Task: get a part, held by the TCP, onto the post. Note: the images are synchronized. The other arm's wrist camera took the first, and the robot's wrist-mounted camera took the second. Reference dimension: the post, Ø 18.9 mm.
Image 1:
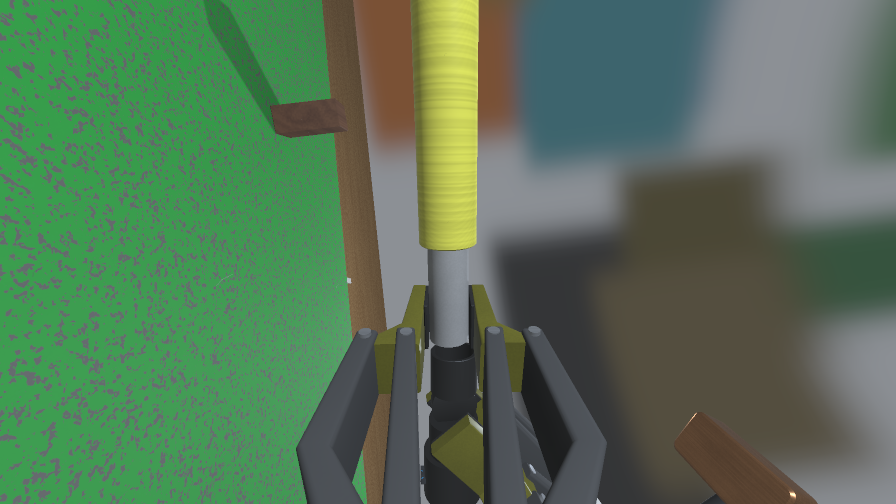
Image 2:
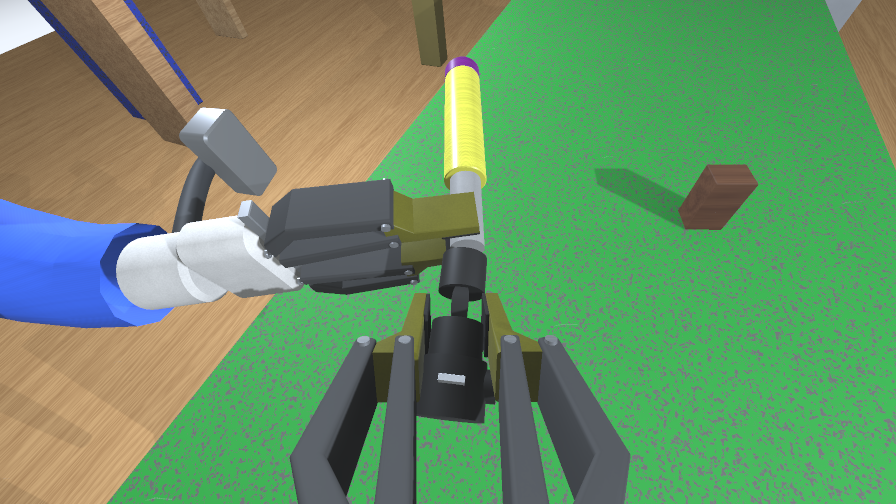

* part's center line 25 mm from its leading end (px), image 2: (460, 302)
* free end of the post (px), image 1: (449, 337)
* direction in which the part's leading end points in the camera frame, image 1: [0.01, -0.99, -0.15]
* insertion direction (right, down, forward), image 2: [-0.01, -0.86, 0.51]
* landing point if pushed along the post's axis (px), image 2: (464, 246)
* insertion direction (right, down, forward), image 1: [-0.01, -0.96, -0.27]
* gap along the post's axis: 6.7 mm
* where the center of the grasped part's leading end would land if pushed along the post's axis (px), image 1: (453, 338)
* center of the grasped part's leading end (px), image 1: (453, 350)
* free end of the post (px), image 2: (467, 248)
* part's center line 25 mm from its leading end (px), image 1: (453, 397)
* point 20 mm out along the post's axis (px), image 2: (468, 282)
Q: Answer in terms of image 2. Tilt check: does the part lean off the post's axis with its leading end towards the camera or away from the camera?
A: towards
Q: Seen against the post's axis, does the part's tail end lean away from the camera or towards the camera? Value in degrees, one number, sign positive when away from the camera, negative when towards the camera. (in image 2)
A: 2
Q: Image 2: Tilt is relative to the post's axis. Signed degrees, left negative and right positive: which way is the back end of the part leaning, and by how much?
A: -7°
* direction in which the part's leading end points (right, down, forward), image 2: [0.11, -0.87, 0.48]
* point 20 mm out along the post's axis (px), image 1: (449, 372)
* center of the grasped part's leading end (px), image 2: (465, 257)
